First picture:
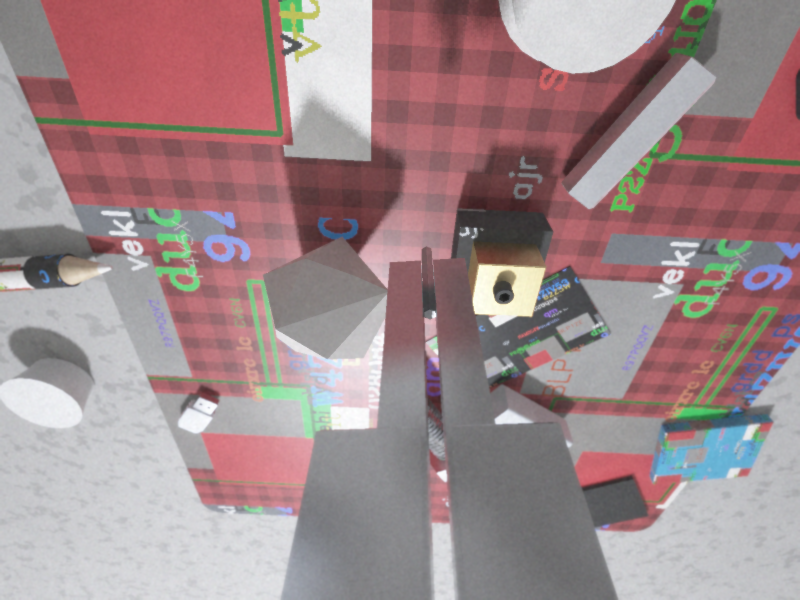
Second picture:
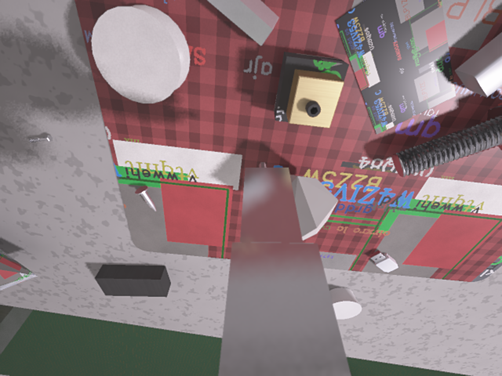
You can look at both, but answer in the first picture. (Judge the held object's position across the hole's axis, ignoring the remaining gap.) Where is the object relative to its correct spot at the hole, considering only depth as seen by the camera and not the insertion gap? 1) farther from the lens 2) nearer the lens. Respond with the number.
2

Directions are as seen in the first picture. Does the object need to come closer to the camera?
No.

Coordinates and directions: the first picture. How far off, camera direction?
32.7 mm too close to the camera.

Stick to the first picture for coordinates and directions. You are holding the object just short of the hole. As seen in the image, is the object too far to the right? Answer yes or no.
No

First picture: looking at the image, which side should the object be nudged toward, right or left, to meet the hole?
right
